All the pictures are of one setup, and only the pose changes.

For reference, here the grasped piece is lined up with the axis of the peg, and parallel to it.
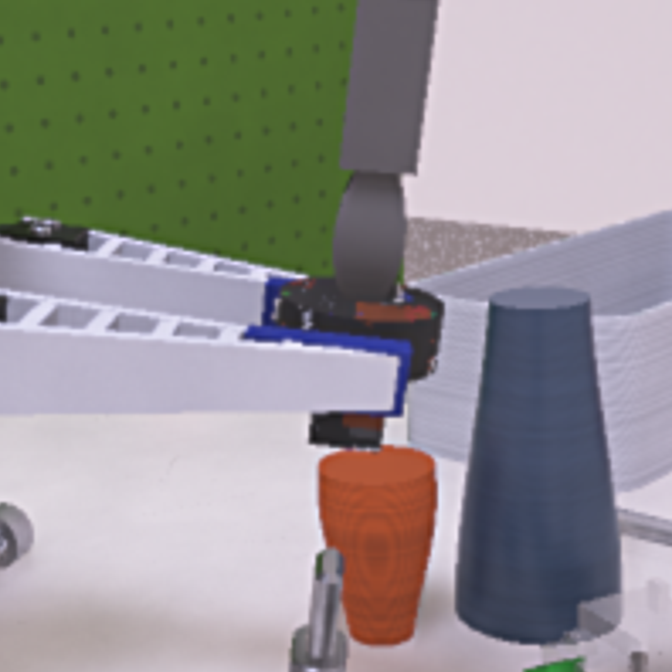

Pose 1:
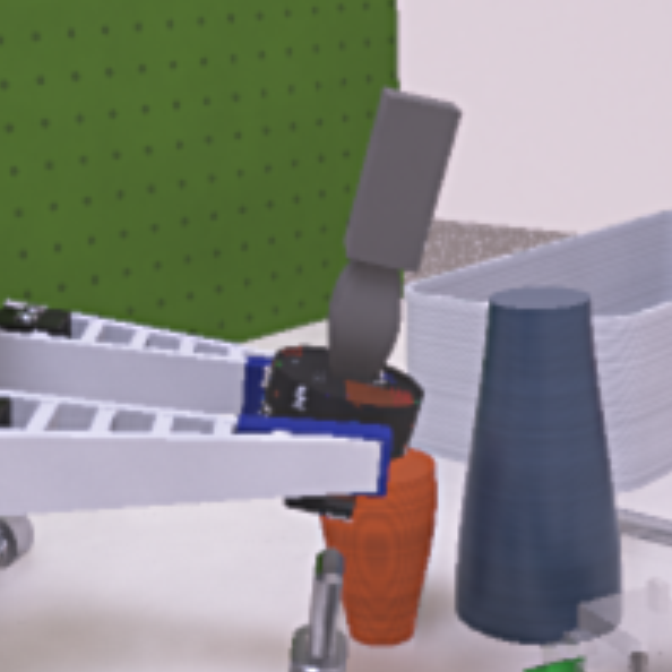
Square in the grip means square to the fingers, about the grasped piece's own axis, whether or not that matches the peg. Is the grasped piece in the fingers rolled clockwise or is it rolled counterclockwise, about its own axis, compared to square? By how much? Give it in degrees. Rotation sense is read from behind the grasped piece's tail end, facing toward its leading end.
0°

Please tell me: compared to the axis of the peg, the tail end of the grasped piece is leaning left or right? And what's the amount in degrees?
Right, 8°

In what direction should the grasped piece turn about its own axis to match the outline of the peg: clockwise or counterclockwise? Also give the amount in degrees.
Clockwise, 4°

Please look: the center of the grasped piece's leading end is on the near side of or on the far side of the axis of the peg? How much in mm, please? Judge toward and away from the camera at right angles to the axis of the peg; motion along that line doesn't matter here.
Far side, 11 mm
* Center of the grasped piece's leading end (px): [316, 493]
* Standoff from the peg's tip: 10 mm

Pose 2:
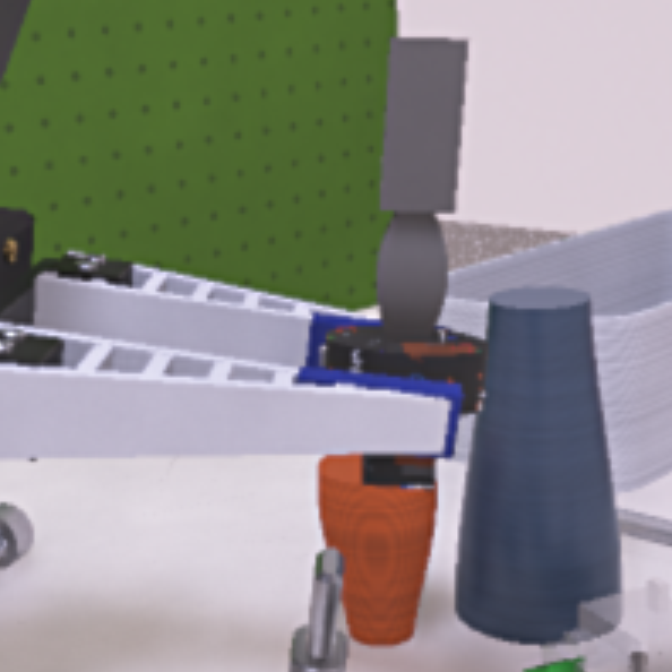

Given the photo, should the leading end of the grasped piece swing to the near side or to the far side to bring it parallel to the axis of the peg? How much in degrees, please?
Far side, 6°

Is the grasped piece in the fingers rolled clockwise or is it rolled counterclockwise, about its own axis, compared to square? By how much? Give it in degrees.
0°

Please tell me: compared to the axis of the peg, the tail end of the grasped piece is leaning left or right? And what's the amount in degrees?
Left, 3°

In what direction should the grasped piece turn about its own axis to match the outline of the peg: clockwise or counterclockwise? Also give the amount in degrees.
0°
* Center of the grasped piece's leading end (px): [396, 472]
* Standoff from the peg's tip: 20 mm

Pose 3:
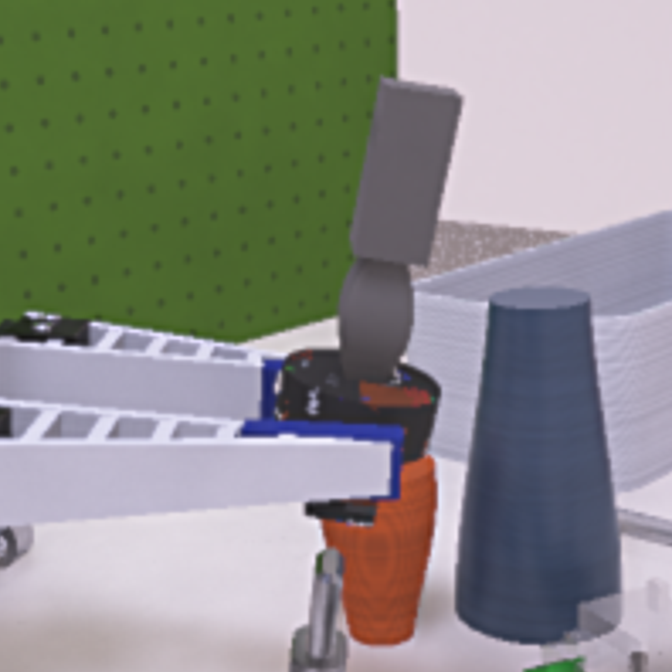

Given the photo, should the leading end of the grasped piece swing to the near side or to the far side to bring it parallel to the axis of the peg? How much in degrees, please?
0°

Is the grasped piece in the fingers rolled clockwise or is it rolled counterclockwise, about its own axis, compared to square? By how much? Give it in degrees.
Counterclockwise, 4°

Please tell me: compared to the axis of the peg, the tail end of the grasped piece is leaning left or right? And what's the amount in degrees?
Right, 4°

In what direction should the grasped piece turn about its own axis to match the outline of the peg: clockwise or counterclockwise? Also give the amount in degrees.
Clockwise, 4°

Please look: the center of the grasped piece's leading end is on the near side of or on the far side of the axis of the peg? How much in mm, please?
Far side, 3 mm
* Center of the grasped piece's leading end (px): [336, 499]
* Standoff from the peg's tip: 12 mm

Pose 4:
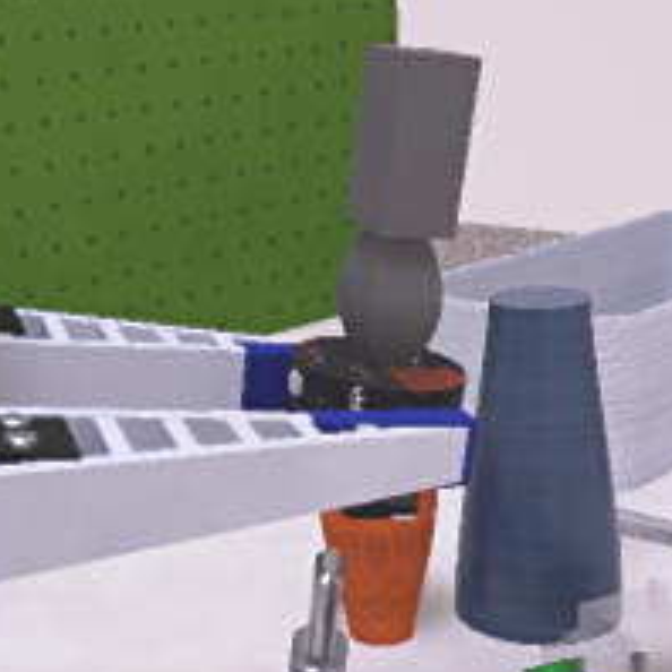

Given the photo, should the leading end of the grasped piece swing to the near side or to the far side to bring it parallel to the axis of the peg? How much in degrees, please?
0°

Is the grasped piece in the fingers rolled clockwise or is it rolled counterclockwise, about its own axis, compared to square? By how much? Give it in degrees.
0°

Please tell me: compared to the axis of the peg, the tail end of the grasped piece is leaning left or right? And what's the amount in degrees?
Right, 1°

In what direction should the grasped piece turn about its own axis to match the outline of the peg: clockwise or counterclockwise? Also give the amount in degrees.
Clockwise, 22°

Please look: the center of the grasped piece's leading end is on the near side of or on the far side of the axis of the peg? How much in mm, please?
Near side, 11 mm
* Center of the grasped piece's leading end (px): [360, 495]
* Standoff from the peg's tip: 19 mm
